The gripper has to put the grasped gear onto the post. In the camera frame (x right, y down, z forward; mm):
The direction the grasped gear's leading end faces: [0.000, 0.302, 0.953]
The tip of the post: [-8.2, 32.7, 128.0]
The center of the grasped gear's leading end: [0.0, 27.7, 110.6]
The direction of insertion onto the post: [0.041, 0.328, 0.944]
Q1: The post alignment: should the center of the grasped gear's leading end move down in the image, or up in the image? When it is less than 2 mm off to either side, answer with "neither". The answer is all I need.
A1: neither
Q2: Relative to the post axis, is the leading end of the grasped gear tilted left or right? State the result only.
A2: Left
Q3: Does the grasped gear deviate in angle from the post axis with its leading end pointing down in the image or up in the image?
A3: Up
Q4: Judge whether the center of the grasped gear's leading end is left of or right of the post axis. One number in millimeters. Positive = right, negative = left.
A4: 9
